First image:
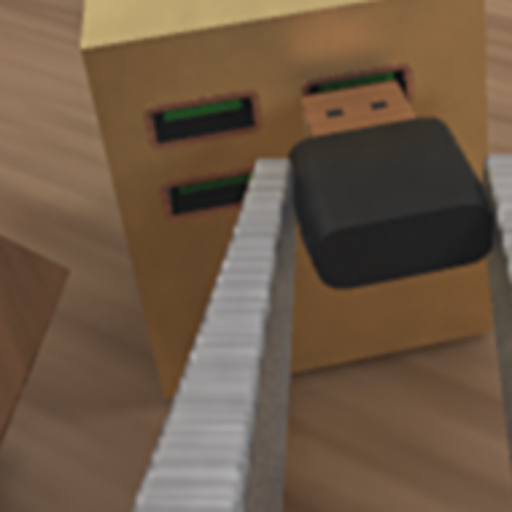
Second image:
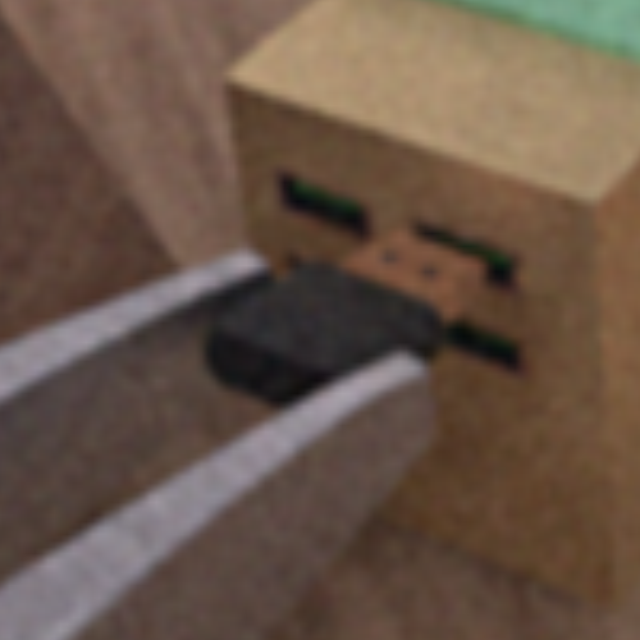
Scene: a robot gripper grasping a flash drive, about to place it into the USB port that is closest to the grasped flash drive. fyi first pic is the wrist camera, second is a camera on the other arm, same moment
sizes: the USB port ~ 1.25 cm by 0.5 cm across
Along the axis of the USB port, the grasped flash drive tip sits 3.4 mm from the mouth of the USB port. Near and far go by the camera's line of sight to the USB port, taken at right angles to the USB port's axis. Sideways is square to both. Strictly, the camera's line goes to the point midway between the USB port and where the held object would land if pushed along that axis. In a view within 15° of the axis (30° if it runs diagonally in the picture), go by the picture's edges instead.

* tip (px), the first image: [350, 105]
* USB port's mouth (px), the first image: [358, 92]
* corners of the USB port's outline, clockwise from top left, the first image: [307, 85], [405, 68], [407, 99], [311, 116]
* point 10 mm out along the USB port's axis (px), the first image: [374, 145]
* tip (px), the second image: [437, 263]
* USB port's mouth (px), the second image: [467, 257]
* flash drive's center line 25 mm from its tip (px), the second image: [301, 358]
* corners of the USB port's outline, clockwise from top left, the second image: [418, 222], [514, 256], [517, 292], [422, 258]
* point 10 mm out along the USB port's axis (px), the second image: [416, 310]
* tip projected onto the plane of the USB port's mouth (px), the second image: [455, 245]
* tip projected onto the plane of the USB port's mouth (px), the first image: [345, 87]
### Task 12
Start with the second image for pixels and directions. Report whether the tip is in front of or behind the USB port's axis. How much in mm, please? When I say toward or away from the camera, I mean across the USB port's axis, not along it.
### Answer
0 mm
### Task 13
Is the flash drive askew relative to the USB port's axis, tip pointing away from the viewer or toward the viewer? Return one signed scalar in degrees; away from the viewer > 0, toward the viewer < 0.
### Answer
11
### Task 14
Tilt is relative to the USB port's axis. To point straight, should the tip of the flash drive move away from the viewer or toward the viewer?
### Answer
toward
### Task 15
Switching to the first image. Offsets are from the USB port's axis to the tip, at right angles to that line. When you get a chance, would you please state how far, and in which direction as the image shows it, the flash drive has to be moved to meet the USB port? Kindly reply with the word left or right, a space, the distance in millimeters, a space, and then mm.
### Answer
right 1 mm
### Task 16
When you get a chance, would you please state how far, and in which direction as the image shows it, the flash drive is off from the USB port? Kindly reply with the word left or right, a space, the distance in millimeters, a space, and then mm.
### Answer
left 1 mm
